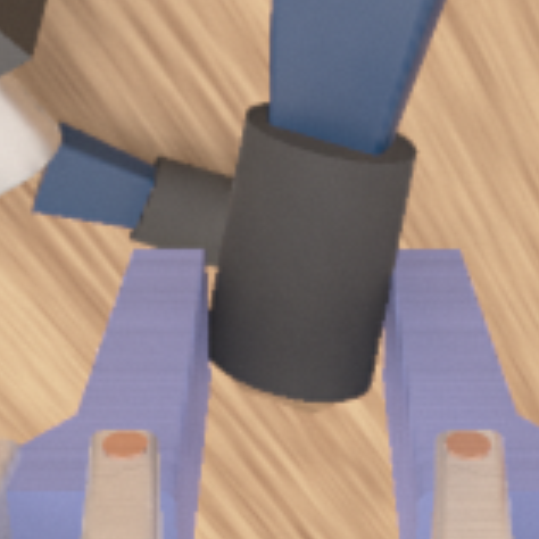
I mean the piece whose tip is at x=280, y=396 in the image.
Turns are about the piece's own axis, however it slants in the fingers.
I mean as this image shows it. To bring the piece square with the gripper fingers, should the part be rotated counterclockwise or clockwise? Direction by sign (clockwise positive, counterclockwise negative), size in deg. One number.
-21
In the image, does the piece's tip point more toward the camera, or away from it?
away
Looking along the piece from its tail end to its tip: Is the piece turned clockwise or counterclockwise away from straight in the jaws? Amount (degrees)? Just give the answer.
21° clockwise
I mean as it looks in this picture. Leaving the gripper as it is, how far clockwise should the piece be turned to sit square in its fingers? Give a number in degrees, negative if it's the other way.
-21
